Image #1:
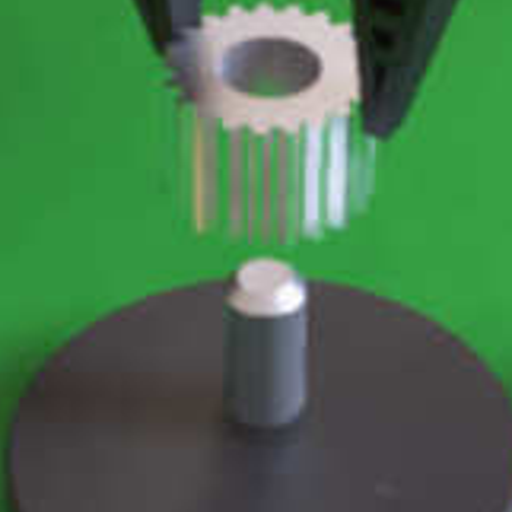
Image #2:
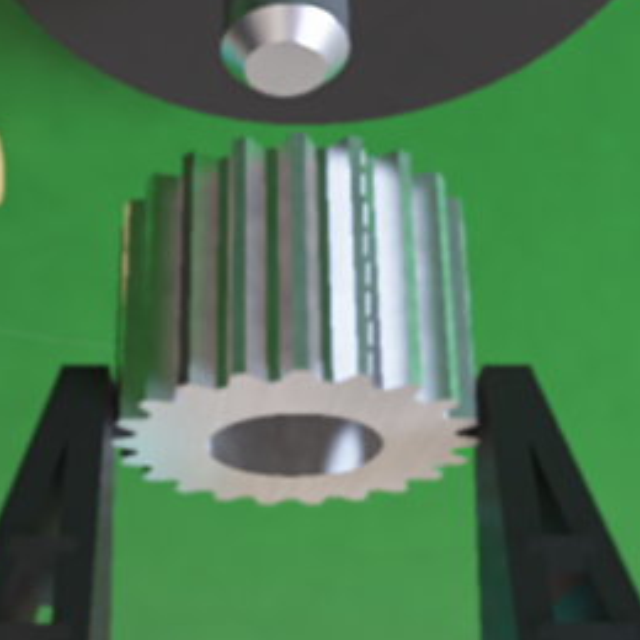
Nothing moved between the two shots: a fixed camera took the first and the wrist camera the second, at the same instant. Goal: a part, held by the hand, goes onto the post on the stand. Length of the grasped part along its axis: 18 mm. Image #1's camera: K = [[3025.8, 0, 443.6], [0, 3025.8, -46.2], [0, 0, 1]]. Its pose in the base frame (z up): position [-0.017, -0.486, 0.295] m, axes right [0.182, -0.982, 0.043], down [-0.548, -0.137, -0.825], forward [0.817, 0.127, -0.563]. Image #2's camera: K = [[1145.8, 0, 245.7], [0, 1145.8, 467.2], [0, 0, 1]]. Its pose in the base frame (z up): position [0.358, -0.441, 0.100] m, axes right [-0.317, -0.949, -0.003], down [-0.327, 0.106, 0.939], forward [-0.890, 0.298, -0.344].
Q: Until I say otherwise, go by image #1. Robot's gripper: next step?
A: It's lined up and straight, so slide it straight on.
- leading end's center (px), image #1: [268, 180]
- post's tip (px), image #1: [264, 276]
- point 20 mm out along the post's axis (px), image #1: [266, 157]
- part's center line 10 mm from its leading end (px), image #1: [269, 118]
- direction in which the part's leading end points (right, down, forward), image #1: [-0.05, 0.82, 0.56]
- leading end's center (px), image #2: [291, 236]
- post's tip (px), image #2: [285, 69]
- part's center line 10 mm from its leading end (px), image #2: [293, 349]
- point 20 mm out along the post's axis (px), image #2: [287, 276]
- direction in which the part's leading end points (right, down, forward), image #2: [0.00, -0.94, 0.34]
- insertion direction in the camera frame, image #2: [0.00, -0.94, 0.34]
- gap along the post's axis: 16.4 mm
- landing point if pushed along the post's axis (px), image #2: [289, 69]
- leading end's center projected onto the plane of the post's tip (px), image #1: [266, 277]

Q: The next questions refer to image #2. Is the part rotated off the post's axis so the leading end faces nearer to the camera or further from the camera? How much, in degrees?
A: 0 degrees

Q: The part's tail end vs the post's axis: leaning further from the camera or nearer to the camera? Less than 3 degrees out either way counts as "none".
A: none
